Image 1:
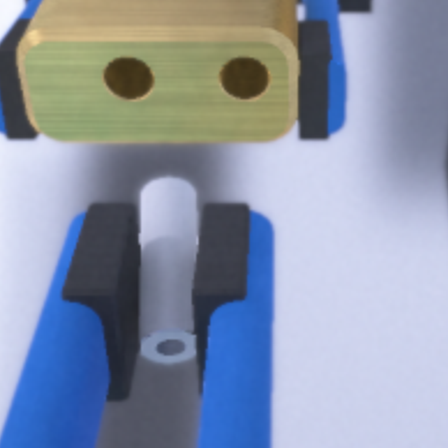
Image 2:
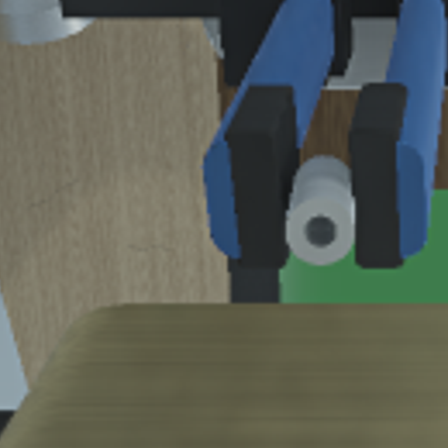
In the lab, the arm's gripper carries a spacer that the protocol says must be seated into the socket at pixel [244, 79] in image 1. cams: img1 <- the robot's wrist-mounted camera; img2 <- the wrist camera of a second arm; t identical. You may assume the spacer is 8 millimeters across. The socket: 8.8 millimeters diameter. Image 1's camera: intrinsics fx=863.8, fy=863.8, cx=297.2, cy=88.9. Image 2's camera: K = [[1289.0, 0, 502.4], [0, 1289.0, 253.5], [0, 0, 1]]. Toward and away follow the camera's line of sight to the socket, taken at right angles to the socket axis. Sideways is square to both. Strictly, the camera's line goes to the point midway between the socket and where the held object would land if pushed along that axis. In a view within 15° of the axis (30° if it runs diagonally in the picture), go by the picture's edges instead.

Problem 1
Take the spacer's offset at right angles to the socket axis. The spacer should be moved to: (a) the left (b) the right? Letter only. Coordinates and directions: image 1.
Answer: b

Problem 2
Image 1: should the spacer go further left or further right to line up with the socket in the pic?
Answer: further right

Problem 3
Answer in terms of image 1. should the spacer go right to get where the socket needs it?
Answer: yes

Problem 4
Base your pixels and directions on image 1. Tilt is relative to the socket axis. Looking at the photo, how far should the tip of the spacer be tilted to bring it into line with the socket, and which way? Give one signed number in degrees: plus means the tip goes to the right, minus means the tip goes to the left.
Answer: 8°

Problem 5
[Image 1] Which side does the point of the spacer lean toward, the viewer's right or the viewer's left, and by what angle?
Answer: The viewer's left, 8°

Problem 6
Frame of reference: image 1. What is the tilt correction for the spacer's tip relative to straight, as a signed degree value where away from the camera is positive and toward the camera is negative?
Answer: +10°

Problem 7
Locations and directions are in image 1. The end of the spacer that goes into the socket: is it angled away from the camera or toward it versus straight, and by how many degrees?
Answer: Toward the camera, 10°

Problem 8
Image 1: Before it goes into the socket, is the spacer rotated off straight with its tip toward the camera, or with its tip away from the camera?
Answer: It's rotated with its tip toward the camera.
